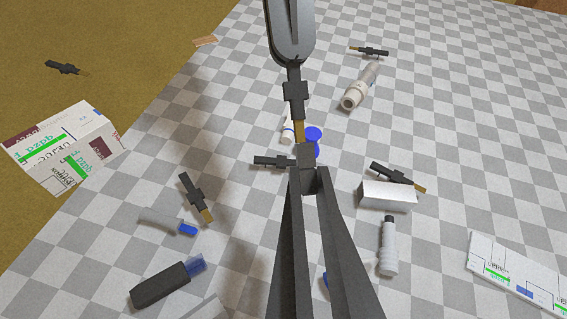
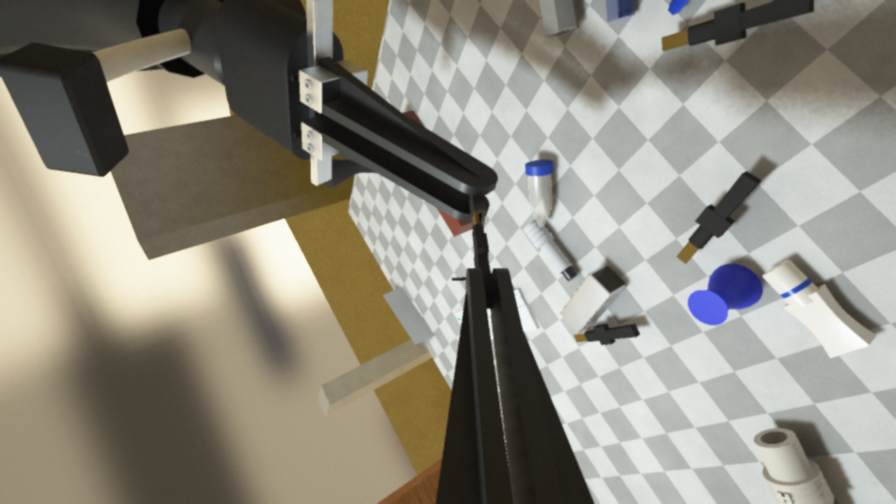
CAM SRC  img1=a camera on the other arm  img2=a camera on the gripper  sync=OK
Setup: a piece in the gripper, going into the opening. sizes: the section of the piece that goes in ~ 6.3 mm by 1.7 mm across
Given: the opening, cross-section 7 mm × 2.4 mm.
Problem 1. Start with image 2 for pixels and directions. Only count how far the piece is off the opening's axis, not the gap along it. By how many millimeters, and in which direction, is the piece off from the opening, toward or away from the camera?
2.5 mm toward the camera
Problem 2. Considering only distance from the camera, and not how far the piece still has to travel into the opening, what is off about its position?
It is too close to the camera
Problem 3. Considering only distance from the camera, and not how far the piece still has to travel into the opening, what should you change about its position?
Move it farther from the camera
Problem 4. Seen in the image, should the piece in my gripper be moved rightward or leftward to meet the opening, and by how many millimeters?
Rightward, 1.3 mm
